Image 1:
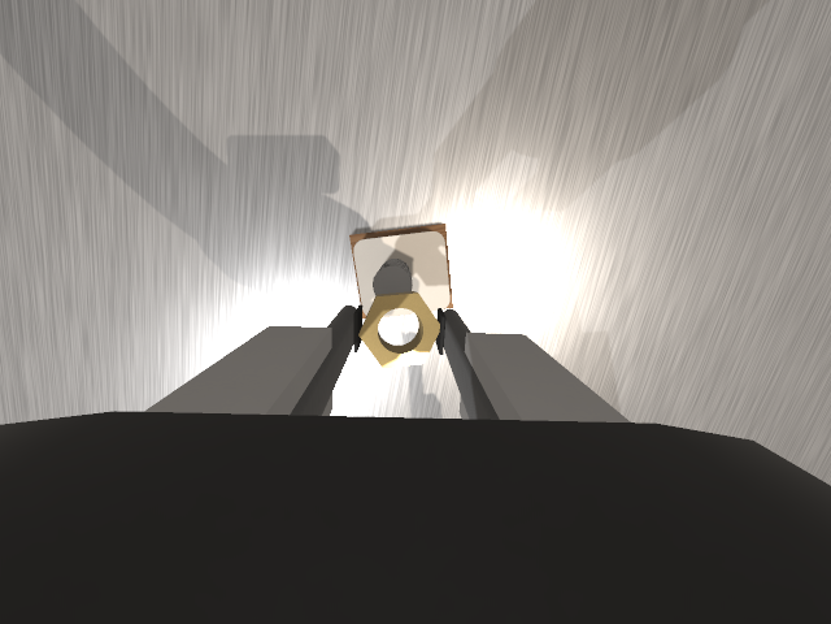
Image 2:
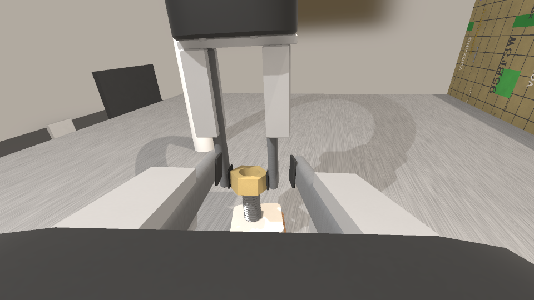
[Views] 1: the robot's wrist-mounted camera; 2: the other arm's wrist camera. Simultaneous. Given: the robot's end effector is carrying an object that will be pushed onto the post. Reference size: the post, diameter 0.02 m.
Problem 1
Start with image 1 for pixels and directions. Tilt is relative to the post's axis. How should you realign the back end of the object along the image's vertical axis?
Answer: Tilt it down
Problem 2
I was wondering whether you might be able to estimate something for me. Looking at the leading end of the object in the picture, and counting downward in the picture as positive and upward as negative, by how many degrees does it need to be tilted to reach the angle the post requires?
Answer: -7°
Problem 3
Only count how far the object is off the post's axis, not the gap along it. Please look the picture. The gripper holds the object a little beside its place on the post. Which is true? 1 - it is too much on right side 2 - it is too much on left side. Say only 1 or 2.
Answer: 1
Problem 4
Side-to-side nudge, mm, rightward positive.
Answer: -2.6 mm
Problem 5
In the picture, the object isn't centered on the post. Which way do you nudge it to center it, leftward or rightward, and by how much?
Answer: Leftward, 2.6 mm
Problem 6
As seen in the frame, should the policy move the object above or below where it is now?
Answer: Above
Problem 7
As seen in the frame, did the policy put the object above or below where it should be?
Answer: Below
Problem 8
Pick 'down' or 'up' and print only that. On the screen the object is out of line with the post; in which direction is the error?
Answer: down
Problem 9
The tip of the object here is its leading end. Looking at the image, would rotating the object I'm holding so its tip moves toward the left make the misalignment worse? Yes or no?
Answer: Yes
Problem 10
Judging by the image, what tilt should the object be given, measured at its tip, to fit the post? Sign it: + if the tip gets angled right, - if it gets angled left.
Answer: 4°
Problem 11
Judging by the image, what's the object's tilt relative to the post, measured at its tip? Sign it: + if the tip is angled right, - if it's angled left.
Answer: -4°
